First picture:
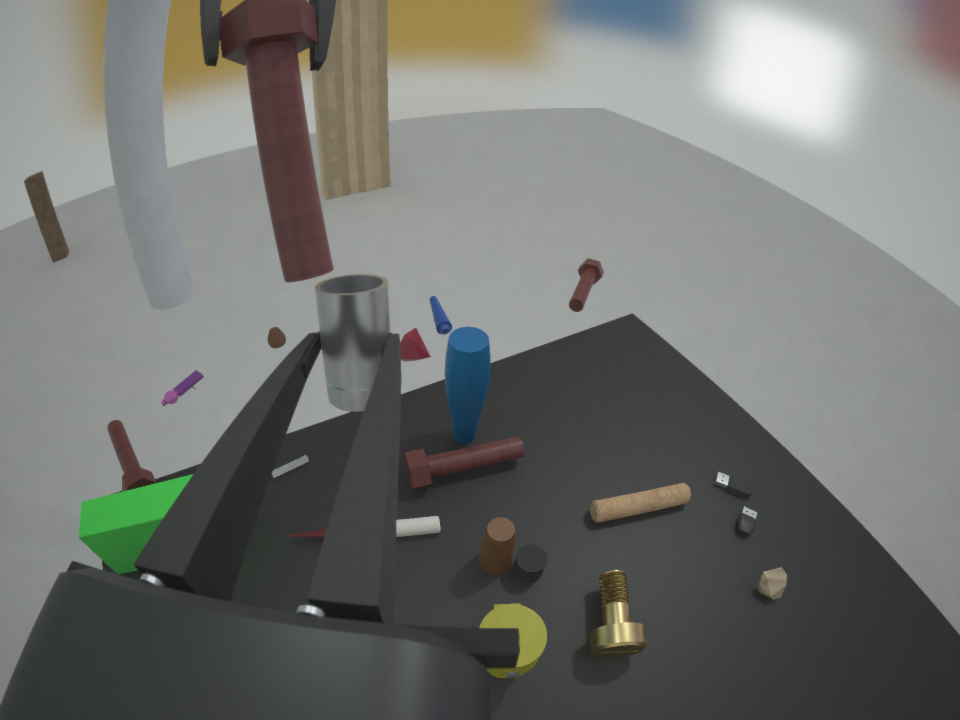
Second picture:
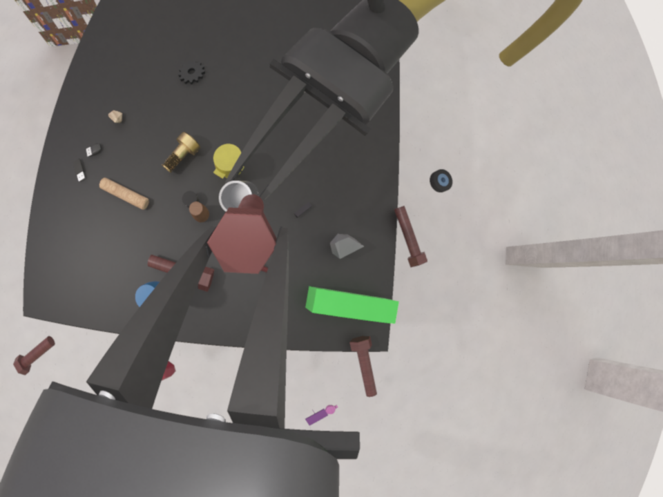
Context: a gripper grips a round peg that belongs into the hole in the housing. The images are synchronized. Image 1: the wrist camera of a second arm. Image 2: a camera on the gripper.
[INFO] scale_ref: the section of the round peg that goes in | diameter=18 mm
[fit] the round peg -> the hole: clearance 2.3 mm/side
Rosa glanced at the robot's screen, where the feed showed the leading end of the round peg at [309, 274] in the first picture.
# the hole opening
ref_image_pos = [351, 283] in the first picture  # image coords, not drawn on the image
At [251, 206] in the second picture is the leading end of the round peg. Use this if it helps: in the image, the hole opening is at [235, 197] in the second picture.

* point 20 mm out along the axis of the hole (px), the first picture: [348, 227]
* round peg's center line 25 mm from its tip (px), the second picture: [249, 213]
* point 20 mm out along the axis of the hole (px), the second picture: [229, 198]
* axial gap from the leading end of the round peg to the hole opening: 4.3 mm
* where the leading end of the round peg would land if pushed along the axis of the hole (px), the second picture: [252, 205]
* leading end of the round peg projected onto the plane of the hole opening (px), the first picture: [310, 286]
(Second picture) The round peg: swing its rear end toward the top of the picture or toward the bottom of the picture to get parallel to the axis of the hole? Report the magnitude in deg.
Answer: 7.2° up
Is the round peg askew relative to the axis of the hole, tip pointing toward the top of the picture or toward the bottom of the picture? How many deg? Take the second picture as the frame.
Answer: 7.2° up
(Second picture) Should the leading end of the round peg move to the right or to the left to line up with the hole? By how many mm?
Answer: 13.4 mm left
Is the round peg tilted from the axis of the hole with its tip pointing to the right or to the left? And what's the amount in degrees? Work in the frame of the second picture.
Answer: 5.4° left
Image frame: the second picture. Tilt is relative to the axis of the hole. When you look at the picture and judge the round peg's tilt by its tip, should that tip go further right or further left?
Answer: The tip should go further right.
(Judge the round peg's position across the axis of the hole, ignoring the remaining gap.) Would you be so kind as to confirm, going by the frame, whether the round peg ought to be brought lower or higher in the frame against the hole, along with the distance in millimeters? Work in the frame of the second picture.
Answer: Higher, 6.5 mm
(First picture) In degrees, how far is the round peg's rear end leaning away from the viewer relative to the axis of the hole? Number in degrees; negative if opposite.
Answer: +5.1
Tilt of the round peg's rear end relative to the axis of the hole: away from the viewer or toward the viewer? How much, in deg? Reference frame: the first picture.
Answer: 5.1° away
